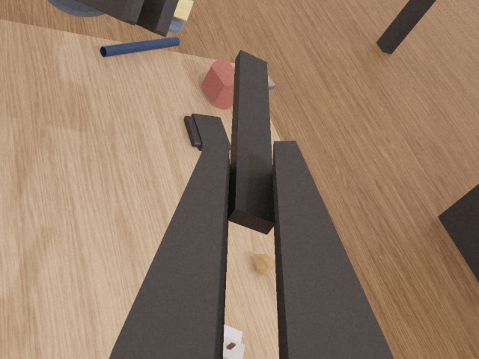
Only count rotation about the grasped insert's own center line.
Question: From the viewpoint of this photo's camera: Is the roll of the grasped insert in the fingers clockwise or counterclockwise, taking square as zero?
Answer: clockwise

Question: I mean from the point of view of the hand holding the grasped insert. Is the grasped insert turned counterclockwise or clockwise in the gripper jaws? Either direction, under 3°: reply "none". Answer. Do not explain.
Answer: clockwise

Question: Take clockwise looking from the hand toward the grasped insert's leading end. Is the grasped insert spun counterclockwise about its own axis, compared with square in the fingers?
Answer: no
